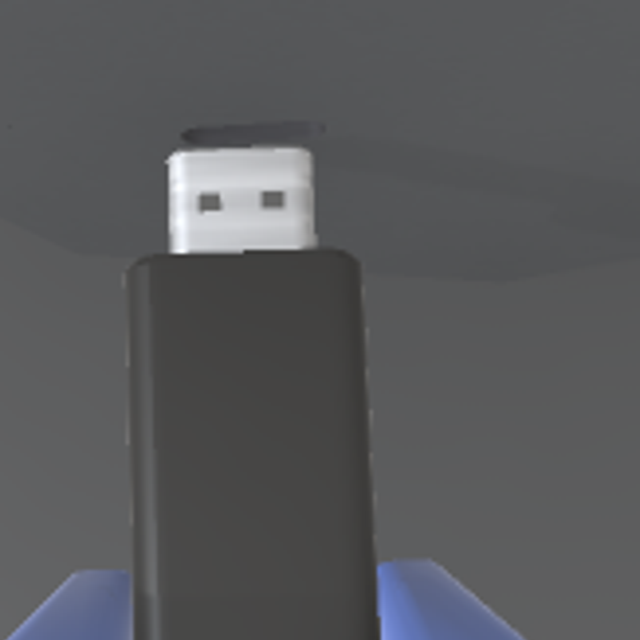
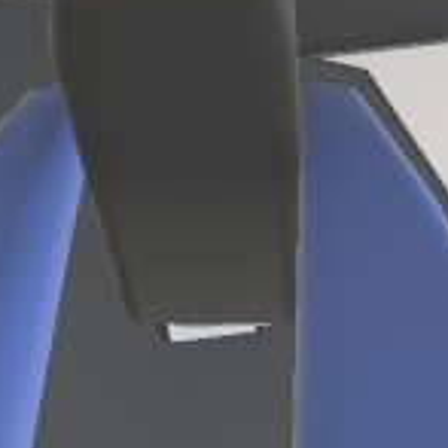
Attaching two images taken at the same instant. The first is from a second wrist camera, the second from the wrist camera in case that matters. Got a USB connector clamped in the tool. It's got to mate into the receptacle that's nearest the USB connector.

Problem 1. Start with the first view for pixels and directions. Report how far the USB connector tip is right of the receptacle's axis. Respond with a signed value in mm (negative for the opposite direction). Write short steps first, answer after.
Leading end at [239, 153], receptacle at [253, 132]
Gap along the axis ≈ 1.2 mm
Pushed straight in, it lands at [239, 133]
Its miss has a component of 14.7 px left
Scale that way ≈ 17.31 px/mm
Offset = 14.7 / 17.31 = 0.8 mm
Answer: -0.8
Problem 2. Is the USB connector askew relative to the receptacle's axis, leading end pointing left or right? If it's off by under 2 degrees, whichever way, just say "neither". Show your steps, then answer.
Leading end at [239, 153]
20 mm back along its center line: [251, 492]
If it were straight, that would be at [245, 488]
The difference has a component of 6.1 px right
At about 17.99 px/mm, that's 6.1 / 17.99 = 0.3 mm
Its tail end leans asin(0.3 / 20) = 1° that way, so its leading end points left
Answer: neither
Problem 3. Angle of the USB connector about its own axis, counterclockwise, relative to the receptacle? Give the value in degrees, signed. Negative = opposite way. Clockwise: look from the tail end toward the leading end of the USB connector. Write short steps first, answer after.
Across its leading end, its midline runs from [168, 155] to [310, 150]
Matched to the receptacle, that would run from [169, 158] to [310, 147]
So it's rolled about 8° clockwise
Answer: -8
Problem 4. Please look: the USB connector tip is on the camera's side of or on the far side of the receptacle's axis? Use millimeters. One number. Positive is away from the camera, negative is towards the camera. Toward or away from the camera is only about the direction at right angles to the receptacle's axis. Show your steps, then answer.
The first view: leading end at [239, 153], receptacle at [253, 132]
The second view: leading end at [221, 312], receptacle at [211, 319]
Let g be the gap along the axis, d the offset away from the first view's camera, and s the offset to the right in the first view
s ≈ -0.8 mm
In the first view it looks 1.2 mm out along the axis: 0.93 g + 0.37 d = 1.2
In the second view it looks 0.4 mm out along the axis: 0.35 g + 0.92 d + 0.15 s = 0.4
Solving: g = 1.3 mm, d = 0.1 mm
Answer: 0.1
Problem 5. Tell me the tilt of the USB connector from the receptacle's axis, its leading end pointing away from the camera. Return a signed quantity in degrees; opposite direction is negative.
-3
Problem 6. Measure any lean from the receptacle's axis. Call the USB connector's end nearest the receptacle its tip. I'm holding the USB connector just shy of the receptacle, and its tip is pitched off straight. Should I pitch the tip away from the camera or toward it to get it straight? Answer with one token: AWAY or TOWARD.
AWAY
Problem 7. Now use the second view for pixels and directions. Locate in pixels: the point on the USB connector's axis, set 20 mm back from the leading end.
[201, 191]
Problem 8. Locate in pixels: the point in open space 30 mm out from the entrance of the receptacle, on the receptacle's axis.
[184, 149]
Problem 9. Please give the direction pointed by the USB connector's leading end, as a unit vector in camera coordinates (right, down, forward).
[0.00, 0.41, 0.91]
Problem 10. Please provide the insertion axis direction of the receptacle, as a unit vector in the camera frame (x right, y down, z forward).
[-0.02, 0.36, 0.93]
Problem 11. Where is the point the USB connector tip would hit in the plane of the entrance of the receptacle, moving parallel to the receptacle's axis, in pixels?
[222, 318]
